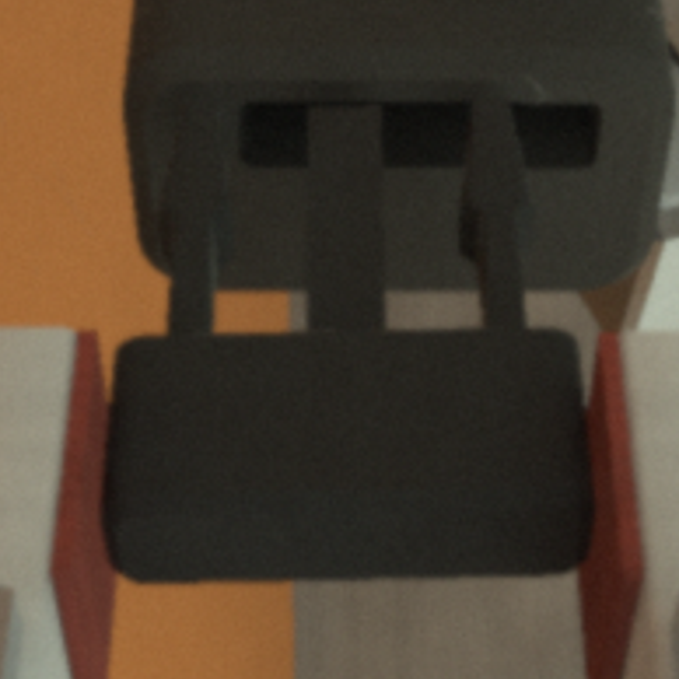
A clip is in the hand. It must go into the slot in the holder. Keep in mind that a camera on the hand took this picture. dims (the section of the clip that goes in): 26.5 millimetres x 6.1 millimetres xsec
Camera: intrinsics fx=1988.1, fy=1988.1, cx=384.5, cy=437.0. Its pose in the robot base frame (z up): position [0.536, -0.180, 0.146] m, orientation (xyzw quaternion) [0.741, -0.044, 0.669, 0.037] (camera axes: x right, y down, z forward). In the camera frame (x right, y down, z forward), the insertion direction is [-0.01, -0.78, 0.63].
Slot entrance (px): [419, 135]
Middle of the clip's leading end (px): [345, 132]
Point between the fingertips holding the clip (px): [348, 424]
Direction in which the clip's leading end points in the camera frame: [-0.02, -0.78, 0.63]
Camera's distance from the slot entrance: 15.1 cm
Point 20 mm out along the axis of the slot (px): [425, 334]
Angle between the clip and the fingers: 1 deg
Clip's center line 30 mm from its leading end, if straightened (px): [344, 450]
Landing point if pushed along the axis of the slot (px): [345, 119]
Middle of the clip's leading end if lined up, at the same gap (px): [420, 149]

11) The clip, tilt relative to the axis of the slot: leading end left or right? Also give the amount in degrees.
0 deg

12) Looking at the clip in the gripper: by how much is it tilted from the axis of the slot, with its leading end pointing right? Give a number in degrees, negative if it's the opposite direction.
0

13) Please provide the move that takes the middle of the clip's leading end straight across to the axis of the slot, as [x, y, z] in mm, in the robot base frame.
[1.8, -1.3, 5.3]

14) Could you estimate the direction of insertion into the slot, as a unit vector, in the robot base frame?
[0.71, 0.70, -0.07]

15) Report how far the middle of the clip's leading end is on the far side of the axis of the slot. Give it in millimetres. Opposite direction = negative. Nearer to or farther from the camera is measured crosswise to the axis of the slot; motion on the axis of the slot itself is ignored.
-1.7

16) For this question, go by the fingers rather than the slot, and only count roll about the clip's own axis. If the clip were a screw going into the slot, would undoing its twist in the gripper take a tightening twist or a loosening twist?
It would take a tightening twist of 2 degrees.

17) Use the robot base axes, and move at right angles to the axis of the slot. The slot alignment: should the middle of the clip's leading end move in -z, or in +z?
+z

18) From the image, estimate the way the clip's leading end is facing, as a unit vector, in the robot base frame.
[0.71, 0.70, -0.08]
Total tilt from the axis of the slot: 1 deg
